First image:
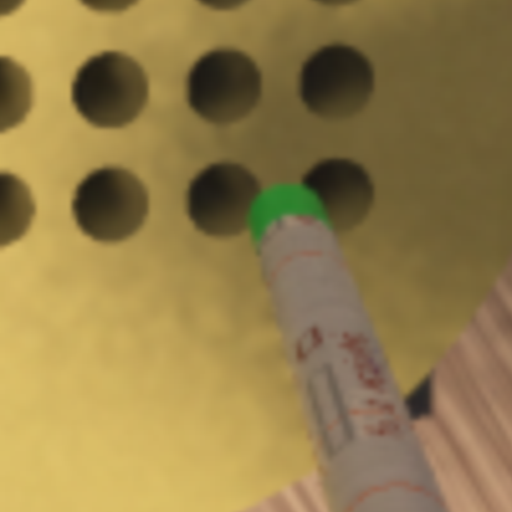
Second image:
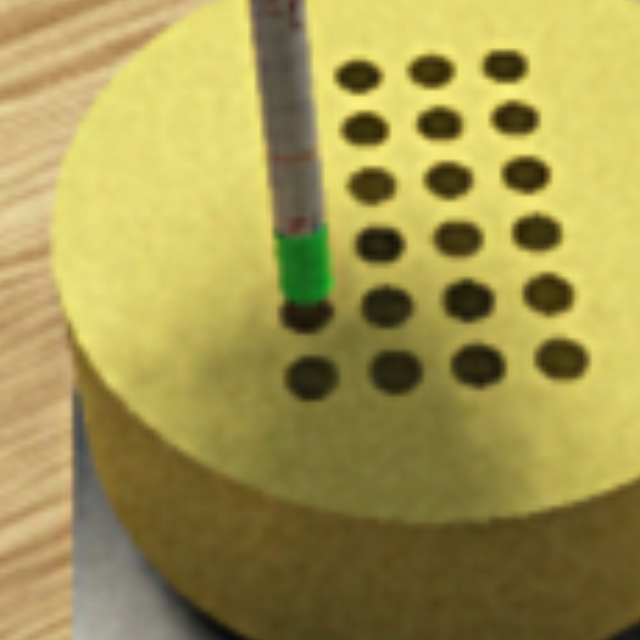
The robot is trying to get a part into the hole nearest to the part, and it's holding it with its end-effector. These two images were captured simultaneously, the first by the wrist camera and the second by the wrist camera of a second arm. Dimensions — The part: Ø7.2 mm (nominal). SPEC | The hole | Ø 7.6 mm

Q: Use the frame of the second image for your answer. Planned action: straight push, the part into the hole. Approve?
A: Not yet. Tilt the part's tail end 3° to the right and 12° nearer to the camera, pivoting on its leading end. Move the part 3.5 mm further from the camera. Then slide it straight in.
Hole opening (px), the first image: (223, 200)
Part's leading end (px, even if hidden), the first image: (286, 217)
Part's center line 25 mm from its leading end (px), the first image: (313, 296)
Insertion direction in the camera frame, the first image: [-0.10, -0.10, 0.99]
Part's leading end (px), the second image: (306, 291)
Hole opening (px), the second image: (306, 312)
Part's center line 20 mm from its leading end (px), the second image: (294, 170)
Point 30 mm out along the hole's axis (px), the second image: (299, 166)
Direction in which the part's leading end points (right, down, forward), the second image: [0.08, 0.79, 0.61]
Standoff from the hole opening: 8.9 mm
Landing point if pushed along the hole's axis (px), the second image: (308, 332)
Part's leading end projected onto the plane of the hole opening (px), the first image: (258, 197)
